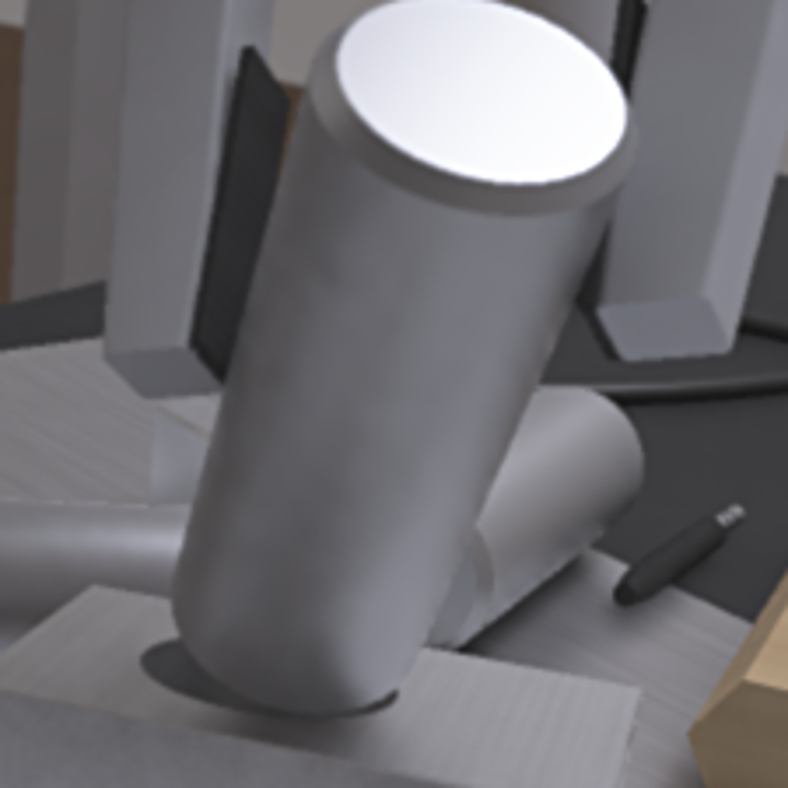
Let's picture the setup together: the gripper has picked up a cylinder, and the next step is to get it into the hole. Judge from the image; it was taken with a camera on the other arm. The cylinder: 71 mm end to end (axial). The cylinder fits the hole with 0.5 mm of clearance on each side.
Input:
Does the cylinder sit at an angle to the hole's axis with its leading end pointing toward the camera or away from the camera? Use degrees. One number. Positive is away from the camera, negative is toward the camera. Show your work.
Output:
If it were straight, the cylinder would be seen about 74° from end-on
It's seen about 42° from end-on
Its tail end leans 74 - 42 = 32° toward the camera, so its leading end points away from the camera
So: +32
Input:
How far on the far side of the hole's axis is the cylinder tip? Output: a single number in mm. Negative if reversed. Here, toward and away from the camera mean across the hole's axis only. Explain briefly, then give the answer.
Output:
Leading end at (292, 622), hole at (268, 674)
Gap along the axis ≈ 6.9 mm
Pushed straight in, it lands at (284, 680)
Its miss has a component of 3.8 px toward the camera
Scale that way ≈ 2.6 px/mm
Offset = 3.8 / 2.6 = 1.5 mm
So: -1.5
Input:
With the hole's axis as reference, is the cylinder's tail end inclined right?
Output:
Yes
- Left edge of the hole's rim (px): (140, 657)
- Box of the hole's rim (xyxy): [140, 635, 398, 719]
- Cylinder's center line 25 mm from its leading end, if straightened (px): (326, 401)
